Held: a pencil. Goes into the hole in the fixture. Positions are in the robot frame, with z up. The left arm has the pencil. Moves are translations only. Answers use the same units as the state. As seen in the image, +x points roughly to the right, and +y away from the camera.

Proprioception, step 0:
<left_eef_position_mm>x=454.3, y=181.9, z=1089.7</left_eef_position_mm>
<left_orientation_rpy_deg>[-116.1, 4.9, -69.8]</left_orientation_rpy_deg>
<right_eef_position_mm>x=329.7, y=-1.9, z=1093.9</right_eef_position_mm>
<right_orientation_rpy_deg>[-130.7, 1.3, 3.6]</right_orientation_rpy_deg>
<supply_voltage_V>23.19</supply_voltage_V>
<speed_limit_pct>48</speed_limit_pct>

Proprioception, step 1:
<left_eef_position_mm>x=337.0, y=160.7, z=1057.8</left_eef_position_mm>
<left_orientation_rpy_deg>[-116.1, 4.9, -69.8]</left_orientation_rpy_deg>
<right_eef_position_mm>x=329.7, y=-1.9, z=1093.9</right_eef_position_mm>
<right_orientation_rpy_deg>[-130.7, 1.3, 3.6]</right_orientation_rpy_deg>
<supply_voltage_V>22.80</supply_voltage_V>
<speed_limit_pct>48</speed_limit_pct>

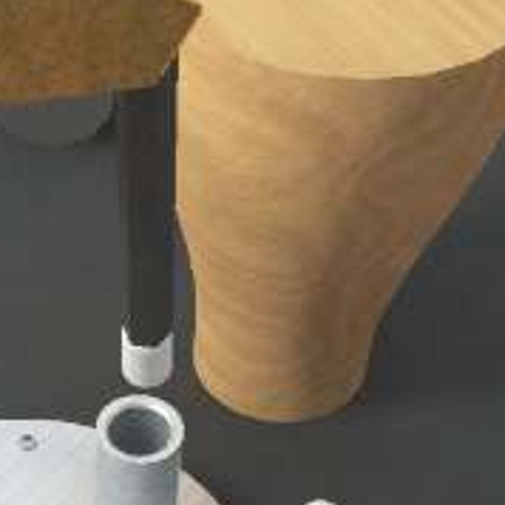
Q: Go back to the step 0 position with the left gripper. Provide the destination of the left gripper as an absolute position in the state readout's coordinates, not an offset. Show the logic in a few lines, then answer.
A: Now at x=337.0, y=160.7, z=1057.8
Move by x=117.3, y=21.2, z=31.9
x: 337.0 + 117.3 = 454.3
y: 160.7 + 21.2 = 181.9
z: 1057.8 + 31.9 = 1089.7
=> x=454.3, y=181.9, z=1089.7
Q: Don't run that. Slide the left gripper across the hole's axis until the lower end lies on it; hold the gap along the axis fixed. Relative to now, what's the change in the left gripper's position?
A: x=-0.8, y=0.0, z=0.0
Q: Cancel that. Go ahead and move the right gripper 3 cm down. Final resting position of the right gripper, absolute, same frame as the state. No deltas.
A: x=329.7, y=-1.9, z=1063.9
